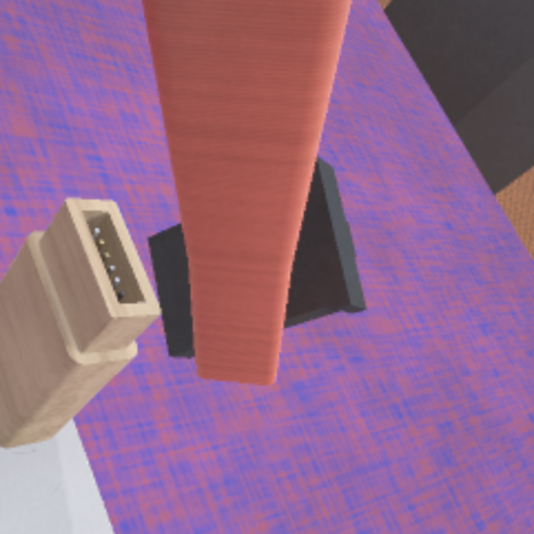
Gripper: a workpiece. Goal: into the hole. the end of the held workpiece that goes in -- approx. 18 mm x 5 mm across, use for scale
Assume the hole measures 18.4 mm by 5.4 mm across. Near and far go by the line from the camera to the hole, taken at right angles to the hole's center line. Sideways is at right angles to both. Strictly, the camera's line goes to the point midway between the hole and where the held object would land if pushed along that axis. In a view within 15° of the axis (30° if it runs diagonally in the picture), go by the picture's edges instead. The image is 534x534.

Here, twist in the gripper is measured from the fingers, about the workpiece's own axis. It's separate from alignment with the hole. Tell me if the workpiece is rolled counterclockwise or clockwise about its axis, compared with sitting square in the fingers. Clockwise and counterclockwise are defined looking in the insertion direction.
Counterclockwise

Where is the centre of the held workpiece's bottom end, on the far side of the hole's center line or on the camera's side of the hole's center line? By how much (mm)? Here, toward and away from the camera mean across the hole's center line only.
10.7 mm to the camera's side

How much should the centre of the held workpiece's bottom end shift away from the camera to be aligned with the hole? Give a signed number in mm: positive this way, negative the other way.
10.7

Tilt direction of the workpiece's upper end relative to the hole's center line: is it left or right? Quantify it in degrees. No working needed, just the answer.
21° right

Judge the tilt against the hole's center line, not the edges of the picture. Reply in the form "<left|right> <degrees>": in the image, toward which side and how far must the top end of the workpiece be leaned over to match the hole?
left 21
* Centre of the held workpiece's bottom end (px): (167, 299)
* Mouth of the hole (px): (113, 255)
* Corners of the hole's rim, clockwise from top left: (81, 210), (108, 211), (146, 302), (119, 304)
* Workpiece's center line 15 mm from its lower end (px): (254, 266)
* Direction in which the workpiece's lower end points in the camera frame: [-0.82, 0.25, 0.52]

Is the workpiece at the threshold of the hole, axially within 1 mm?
No
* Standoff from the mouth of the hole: 10.7 mm
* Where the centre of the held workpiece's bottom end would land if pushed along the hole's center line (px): (132, 334)
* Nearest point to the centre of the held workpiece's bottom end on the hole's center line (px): (144, 216)
